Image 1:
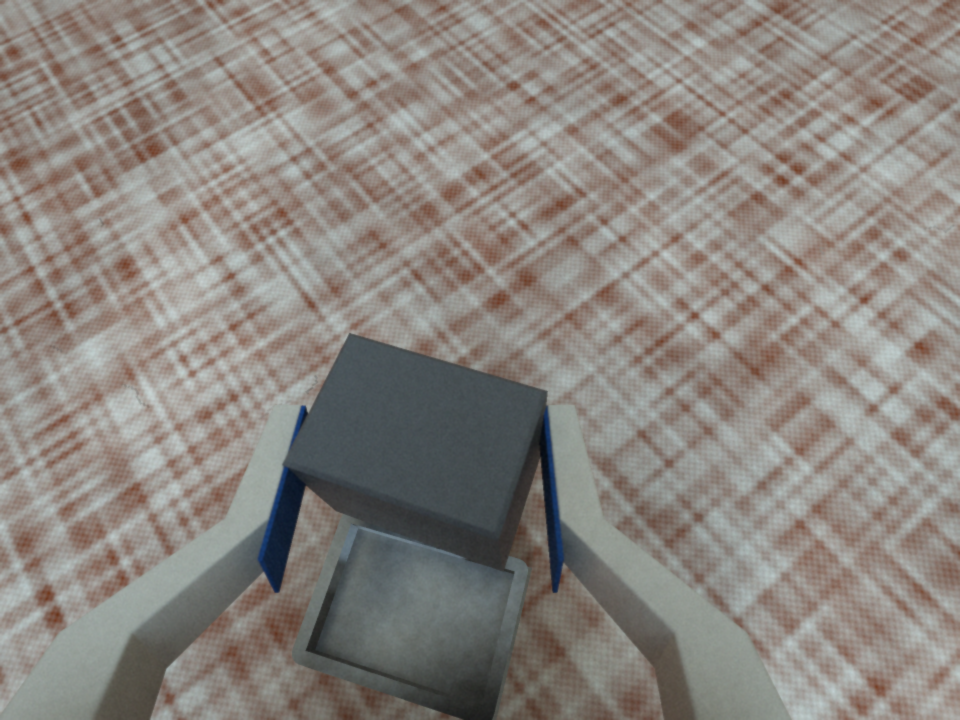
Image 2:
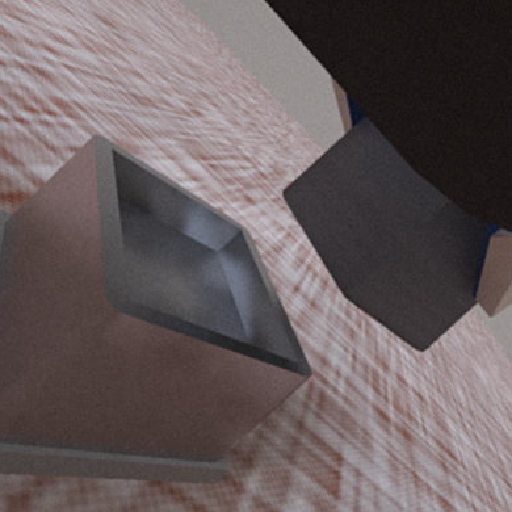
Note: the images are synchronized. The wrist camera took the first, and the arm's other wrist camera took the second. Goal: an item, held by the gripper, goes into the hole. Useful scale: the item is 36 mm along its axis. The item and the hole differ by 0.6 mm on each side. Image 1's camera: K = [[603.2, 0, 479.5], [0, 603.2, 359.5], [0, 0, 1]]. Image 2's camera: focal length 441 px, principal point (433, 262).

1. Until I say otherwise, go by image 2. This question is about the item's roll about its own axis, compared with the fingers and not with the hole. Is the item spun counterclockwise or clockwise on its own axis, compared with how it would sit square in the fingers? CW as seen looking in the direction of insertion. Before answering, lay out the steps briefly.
Across its leading end, its midline runs from (309, 240) to (379, 297)
Square in the fingers, that would run from (318, 254) to (370, 285)
So it's rolled about 20° clockwise
Answer: clockwise

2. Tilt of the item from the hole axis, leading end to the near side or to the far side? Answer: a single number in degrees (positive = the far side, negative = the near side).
-3

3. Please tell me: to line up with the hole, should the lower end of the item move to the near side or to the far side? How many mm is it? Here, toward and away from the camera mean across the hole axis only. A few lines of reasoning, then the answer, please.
Leading end at (347, 272), hole at (203, 253)
Gap along the axis ≈ 11.8 mm
Pushed straight in, it lands at (308, 307)
Its miss has a component of 31.7 px to the far side
Scale that way ≈ 1.81 px/mm
Offset = 31.7 / 1.81 = 17.5 mm
Answer: near side, 17.5 mm

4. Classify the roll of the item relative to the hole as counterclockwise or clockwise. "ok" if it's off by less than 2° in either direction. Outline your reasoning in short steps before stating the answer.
Across its leading end, its midline runs from (309, 240) to (379, 297)
Matched to the hole, that would run from (310, 243) to (377, 295)
So it's rolled about 4° clockwise
Answer: clockwise

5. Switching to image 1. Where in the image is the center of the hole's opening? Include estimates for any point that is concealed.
(412, 610)

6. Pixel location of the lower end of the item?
(440, 482)

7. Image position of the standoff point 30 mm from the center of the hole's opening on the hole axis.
(388, 604)

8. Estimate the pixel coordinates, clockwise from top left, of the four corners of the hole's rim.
(351, 523), (514, 571), (481, 708), (305, 650)

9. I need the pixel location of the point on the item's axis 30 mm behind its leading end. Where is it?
(421, 437)

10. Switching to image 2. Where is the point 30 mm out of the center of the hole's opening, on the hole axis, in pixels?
(330, 133)

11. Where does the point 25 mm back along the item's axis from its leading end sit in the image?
(431, 195)

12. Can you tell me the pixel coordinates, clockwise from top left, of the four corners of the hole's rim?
(111, 148), (241, 229), (298, 362), (130, 299)

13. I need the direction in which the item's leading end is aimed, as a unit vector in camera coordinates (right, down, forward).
[-0.74, 0.67, -0.01]

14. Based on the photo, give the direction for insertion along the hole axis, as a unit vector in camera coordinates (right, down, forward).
[-0.74, 0.67, 0.05]

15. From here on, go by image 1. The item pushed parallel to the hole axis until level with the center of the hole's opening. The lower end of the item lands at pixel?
(445, 493)

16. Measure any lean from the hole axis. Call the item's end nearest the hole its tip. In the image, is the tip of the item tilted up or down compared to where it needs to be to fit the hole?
down

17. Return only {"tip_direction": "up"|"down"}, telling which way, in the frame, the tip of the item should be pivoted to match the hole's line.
{"tip_direction": "up"}

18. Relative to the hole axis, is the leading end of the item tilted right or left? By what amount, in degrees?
right, 1°

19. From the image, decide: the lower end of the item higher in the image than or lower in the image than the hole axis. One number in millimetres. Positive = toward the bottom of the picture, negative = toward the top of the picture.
-26.4
